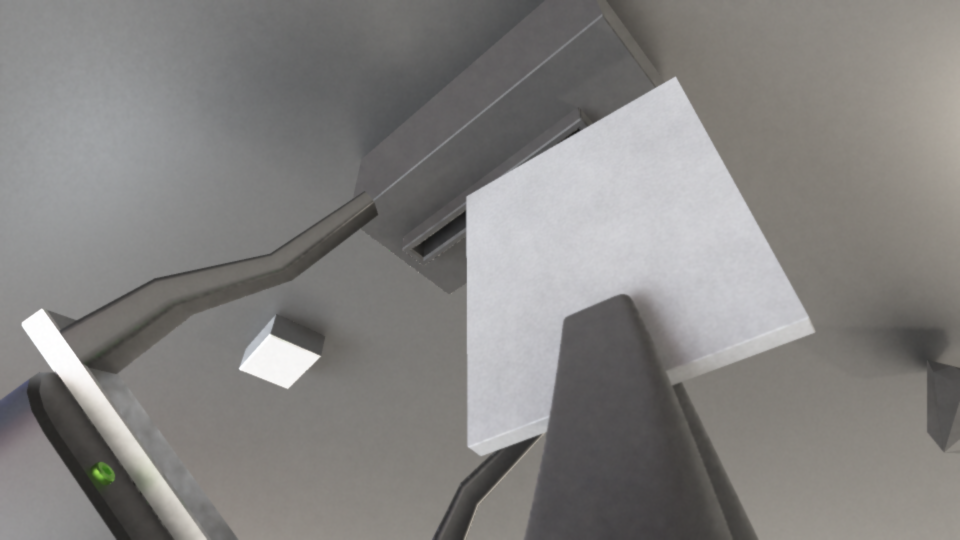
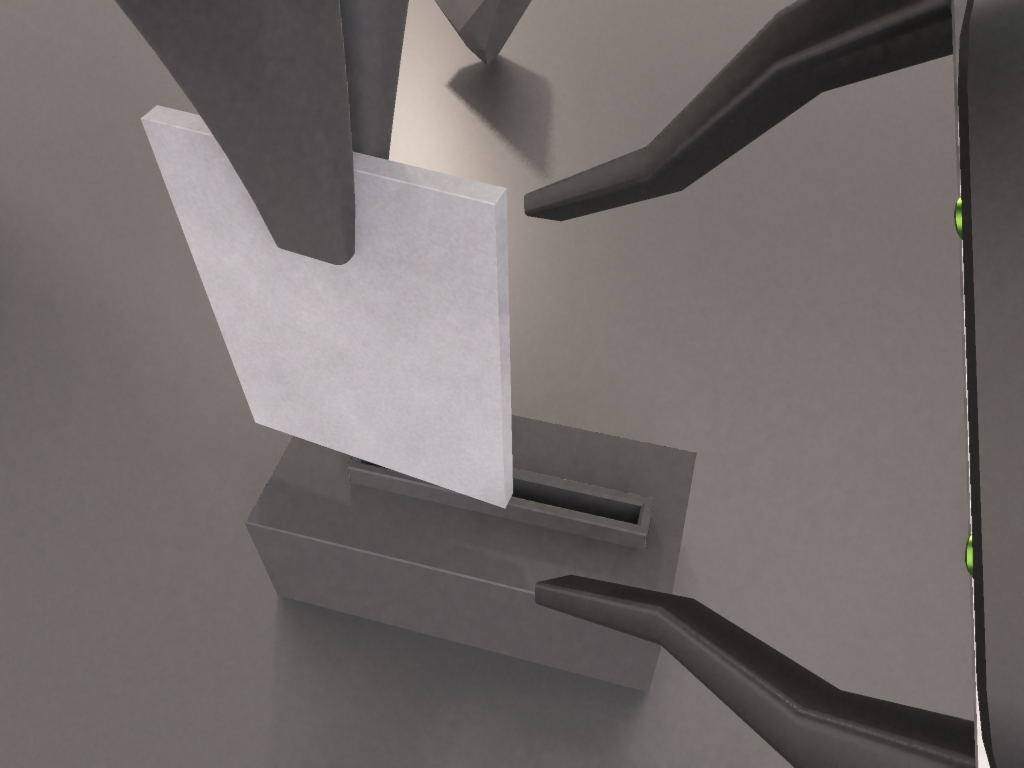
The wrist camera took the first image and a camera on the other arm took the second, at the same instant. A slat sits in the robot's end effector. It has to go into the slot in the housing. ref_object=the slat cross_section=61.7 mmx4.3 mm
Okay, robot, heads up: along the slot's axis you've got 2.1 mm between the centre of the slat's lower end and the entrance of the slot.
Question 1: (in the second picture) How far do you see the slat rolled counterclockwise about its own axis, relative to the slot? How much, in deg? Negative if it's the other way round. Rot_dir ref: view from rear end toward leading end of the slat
-7
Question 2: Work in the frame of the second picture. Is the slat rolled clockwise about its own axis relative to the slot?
Yes
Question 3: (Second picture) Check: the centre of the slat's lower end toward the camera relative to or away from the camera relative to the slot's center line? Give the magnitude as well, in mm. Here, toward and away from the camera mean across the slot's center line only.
9.5 mm away
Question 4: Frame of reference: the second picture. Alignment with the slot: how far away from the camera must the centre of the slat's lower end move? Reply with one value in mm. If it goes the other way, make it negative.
-9.5
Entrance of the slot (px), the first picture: (494, 199)
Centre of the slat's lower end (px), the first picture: (567, 146)
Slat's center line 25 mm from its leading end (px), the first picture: (580, 204)
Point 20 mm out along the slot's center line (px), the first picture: (497, 246)
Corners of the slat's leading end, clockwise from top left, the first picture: (466, 196), (675, 76), (682, 89), (475, 206)
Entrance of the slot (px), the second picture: (497, 482)
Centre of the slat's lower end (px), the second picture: (379, 457)
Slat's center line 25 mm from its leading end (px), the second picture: (363, 381)
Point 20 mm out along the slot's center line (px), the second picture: (494, 424)
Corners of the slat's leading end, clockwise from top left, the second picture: (265, 409), (513, 493), (505, 509), (255, 423)
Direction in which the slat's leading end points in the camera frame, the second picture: [0.02, 0.65, 0.76]
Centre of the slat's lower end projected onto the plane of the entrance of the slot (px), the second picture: (380, 462)
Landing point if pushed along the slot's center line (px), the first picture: (566, 142)
